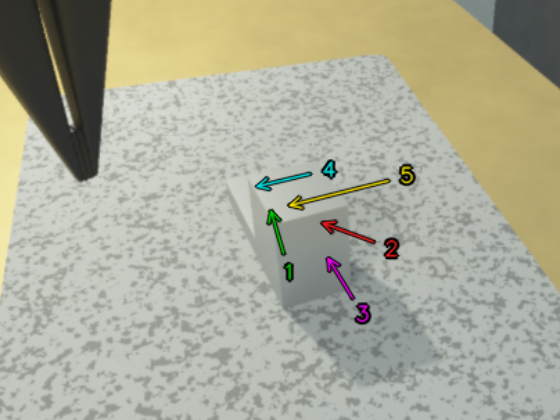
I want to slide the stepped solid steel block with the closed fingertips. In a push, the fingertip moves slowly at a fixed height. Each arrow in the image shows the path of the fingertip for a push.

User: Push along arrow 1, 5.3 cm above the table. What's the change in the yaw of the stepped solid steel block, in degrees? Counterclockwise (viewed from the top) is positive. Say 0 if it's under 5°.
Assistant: -8
